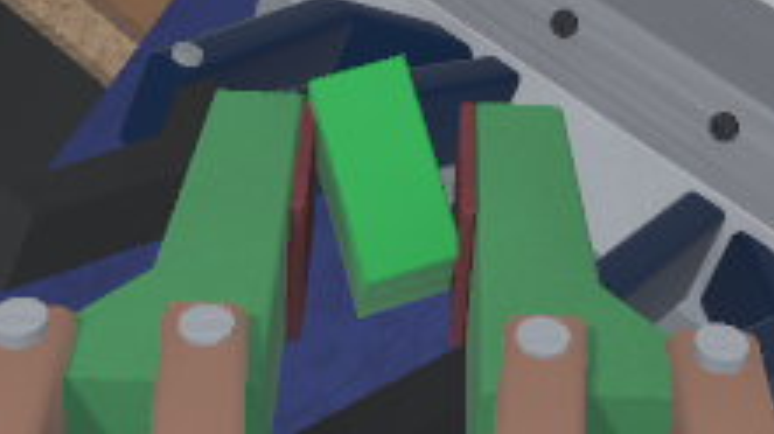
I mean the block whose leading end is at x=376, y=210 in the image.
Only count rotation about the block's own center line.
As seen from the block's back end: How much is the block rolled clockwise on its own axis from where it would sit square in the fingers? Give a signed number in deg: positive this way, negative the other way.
-20

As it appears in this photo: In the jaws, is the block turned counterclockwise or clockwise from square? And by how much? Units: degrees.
20° counterclockwise

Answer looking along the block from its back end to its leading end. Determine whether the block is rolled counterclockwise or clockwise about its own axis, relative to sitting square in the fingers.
counterclockwise
